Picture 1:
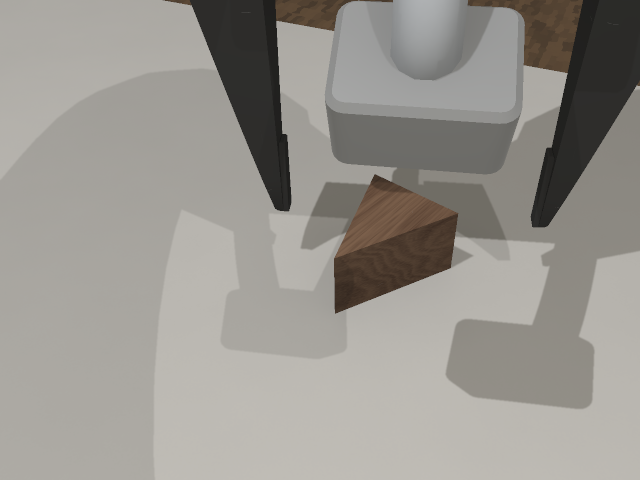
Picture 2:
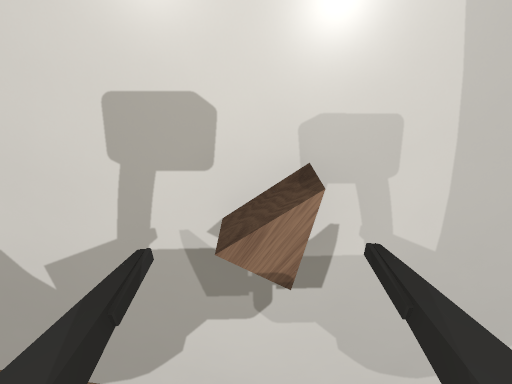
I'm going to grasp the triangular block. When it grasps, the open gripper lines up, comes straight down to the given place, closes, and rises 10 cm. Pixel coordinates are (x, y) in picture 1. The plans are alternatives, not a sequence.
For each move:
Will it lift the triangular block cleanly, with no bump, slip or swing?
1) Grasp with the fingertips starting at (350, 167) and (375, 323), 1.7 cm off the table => Yes
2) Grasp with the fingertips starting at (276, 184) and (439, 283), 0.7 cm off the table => Yes
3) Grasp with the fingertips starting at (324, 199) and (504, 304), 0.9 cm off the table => Yes
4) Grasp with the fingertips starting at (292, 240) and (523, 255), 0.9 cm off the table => Yes
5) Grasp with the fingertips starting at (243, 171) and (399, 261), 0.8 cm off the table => No
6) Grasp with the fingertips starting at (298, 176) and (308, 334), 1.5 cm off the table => No
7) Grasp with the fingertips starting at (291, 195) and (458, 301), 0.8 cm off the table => Yes
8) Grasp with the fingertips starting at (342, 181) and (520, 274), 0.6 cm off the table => No
